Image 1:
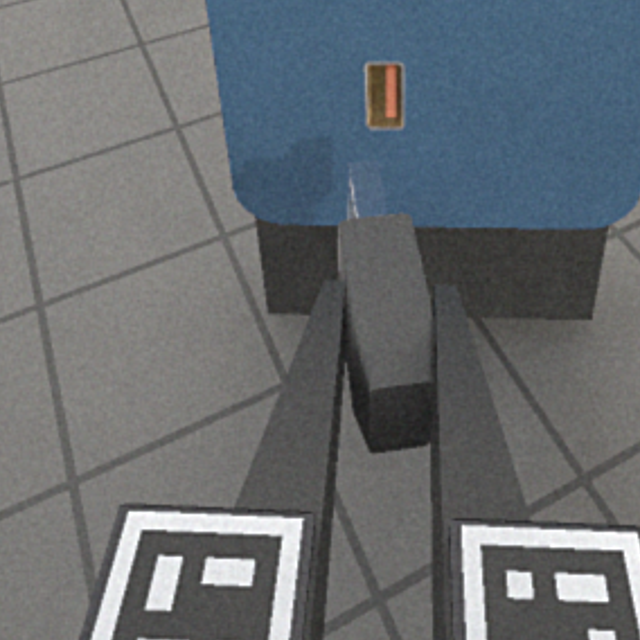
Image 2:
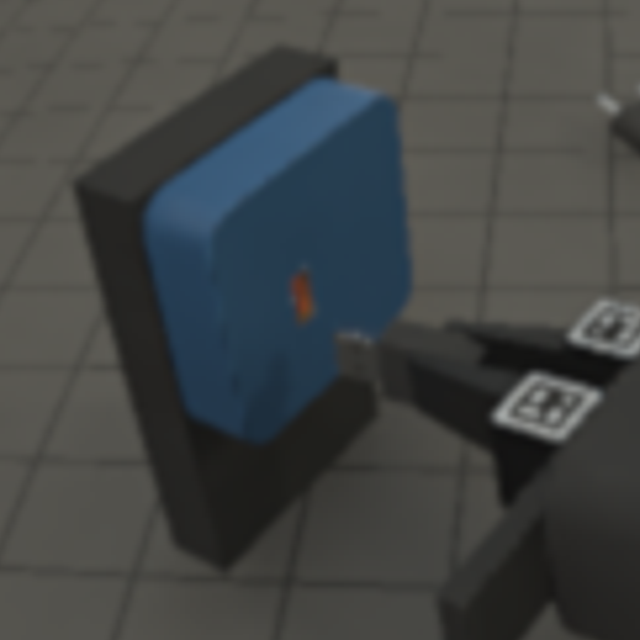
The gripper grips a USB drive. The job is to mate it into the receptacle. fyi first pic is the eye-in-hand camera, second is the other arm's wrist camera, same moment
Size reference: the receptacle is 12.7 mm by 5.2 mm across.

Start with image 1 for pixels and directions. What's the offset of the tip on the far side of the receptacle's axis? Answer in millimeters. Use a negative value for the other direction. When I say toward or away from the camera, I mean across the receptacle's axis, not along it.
8
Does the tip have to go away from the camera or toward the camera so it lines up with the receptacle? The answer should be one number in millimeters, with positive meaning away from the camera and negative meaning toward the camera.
-8
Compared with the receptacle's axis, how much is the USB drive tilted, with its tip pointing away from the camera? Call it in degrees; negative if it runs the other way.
1
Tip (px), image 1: [362, 190]
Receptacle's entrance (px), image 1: [384, 96]
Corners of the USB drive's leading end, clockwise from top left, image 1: [346, 161], [378, 158], [377, 217], [347, 220]
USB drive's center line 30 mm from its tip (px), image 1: [394, 382]
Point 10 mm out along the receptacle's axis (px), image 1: [382, 143]
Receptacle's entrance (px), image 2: [302, 297]
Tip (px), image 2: [339, 347]
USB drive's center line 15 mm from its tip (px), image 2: [400, 361]
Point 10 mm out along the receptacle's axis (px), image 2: [337, 310]
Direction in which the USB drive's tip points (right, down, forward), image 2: [-0.94, -0.21, 0.27]
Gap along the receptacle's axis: 12 mm
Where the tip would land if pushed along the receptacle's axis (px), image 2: [299, 331]
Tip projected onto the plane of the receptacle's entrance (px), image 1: [366, 134]
